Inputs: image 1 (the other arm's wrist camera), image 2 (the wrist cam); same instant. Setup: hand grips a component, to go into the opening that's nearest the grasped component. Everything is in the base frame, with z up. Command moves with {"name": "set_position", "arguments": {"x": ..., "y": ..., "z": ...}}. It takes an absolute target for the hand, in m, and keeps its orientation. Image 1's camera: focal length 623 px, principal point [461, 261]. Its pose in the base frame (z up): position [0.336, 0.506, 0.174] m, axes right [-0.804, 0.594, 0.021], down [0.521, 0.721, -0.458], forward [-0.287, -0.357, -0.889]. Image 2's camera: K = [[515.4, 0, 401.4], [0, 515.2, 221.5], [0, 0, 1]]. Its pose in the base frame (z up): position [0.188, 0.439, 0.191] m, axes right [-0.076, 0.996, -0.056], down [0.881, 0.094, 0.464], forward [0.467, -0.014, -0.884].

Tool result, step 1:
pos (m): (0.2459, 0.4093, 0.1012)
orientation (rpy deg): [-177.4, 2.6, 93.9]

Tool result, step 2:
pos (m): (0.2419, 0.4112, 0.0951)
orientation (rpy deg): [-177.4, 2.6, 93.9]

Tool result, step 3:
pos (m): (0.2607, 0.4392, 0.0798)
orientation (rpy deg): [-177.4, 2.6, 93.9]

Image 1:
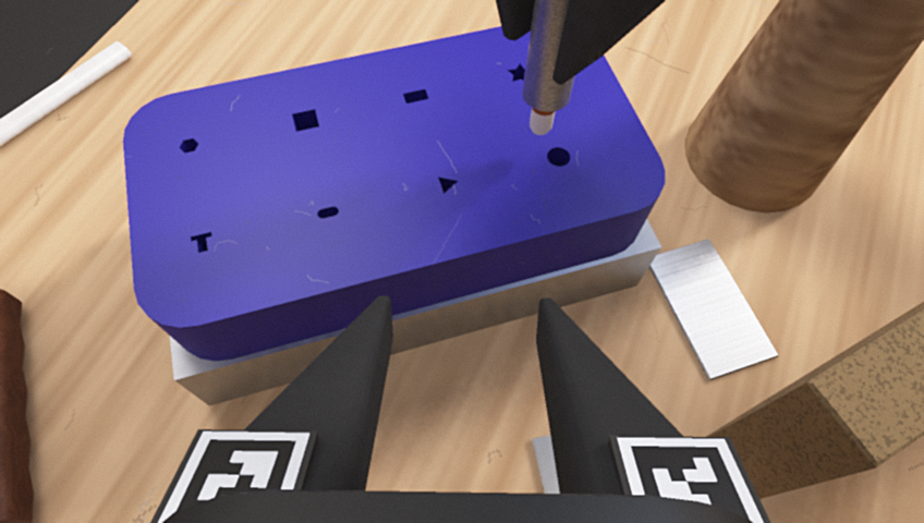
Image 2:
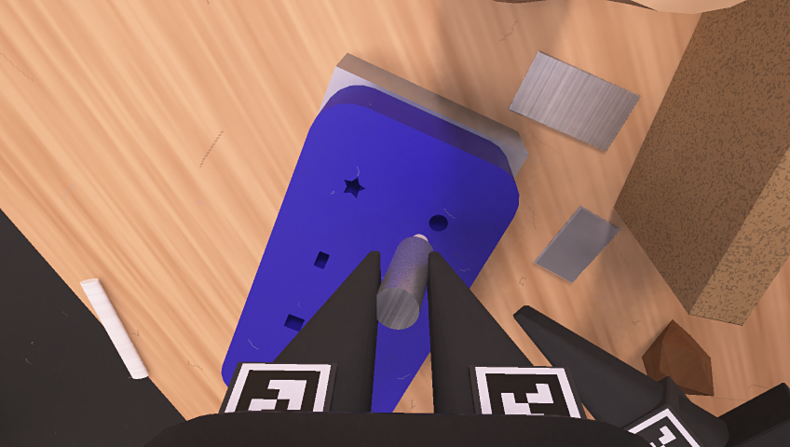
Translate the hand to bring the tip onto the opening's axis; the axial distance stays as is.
{"name": "set_position", "arguments": {"x": 0.2579, "y": 0.4444, "z": 0.0798}}
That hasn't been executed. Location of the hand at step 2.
(0.2419, 0.4112, 0.0951)
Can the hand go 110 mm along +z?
{"name": "set_position", "arguments": {"x": 0.2607, "y": 0.4392, "z": 0.1898}}
